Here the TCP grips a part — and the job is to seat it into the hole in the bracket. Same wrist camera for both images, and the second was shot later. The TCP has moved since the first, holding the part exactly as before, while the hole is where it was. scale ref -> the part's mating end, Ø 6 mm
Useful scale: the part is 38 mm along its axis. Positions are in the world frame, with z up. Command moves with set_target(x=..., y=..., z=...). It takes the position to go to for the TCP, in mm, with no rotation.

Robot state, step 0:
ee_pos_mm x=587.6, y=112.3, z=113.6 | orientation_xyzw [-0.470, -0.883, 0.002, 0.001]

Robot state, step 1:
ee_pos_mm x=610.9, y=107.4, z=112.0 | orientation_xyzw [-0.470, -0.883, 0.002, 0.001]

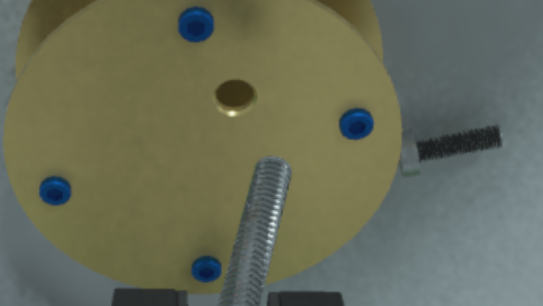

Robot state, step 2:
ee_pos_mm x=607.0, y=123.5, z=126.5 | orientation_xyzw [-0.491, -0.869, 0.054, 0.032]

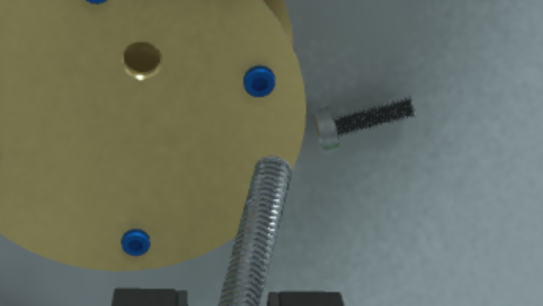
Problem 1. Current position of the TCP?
x=607.0, y=123.5, z=126.5
